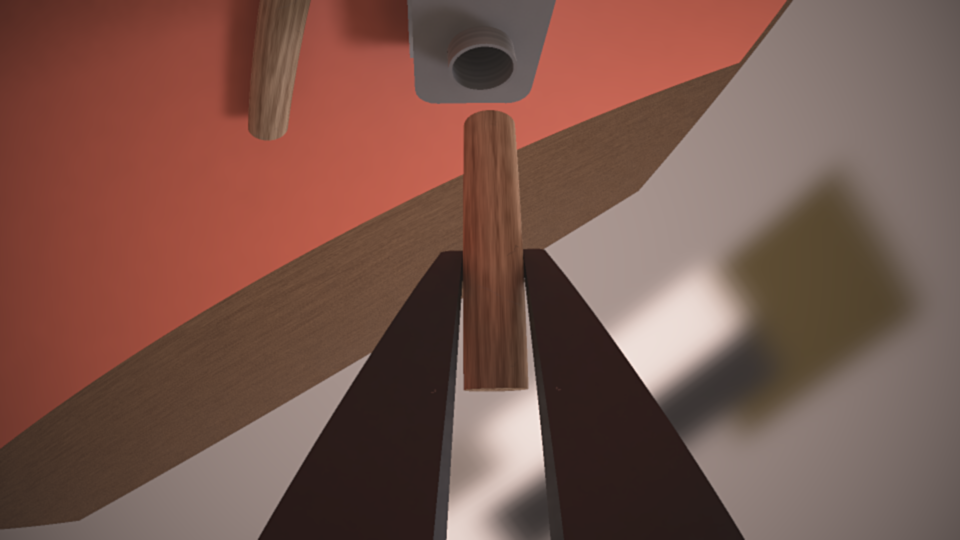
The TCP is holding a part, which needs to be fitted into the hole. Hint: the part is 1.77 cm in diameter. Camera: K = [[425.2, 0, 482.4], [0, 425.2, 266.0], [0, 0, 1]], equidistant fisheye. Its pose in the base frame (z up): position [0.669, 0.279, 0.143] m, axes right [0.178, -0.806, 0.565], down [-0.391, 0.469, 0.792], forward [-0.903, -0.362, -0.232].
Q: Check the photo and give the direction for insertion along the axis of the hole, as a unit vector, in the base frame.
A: [0.05, -0.49, -0.87]
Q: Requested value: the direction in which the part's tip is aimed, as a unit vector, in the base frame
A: [0.06, -0.55, -0.83]
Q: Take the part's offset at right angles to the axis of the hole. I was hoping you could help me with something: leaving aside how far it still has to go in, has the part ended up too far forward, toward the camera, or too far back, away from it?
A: back
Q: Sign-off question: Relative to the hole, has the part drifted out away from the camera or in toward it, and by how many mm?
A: Out away from the camera, 5 mm
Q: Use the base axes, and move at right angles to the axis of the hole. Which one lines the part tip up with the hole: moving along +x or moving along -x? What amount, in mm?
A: 5 mm +x
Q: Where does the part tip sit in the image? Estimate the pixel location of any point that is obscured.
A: [489, 126]
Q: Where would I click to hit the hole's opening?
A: [482, 69]
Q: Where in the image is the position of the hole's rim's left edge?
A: [452, 73]
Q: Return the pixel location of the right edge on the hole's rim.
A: [513, 65]
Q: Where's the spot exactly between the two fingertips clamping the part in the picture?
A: [492, 254]
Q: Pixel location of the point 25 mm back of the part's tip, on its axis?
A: [491, 188]
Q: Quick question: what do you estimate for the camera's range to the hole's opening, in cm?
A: 16.1 cm
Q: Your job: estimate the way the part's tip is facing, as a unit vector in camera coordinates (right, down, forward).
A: [-0.02, -0.94, 0.34]
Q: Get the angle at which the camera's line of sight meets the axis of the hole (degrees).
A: 44
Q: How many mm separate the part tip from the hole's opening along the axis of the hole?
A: 23 mm
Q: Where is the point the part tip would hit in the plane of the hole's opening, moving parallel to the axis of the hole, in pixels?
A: [483, 79]
